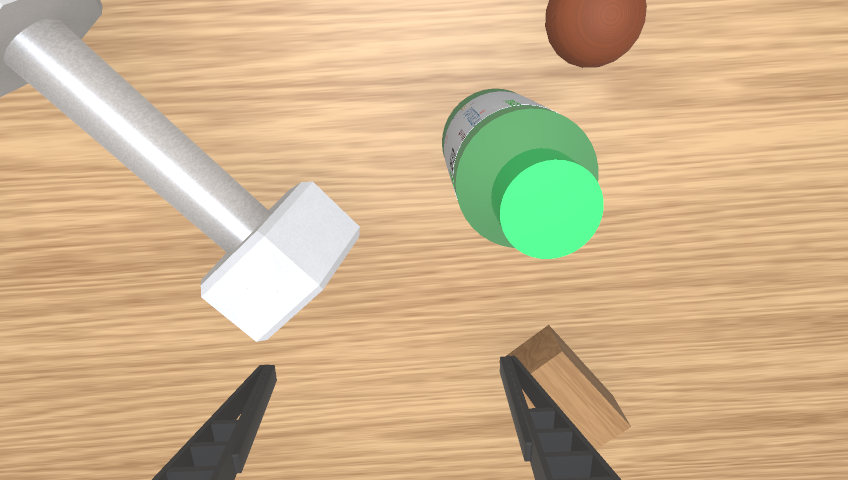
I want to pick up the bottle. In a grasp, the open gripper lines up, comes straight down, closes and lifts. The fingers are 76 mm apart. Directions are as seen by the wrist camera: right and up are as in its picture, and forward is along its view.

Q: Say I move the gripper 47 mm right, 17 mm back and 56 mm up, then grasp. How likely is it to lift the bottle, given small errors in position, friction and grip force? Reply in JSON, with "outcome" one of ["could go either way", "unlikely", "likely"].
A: {"outcome": "likely"}

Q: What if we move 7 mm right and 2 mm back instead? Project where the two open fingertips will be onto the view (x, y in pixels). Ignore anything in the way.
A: [294, 373] and [519, 365]

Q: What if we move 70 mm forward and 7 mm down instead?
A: [318, 349] and [478, 343]

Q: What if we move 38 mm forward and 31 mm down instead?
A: [302, 422] and [486, 415]

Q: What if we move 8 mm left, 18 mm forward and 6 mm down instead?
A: [268, 376] and [471, 368]
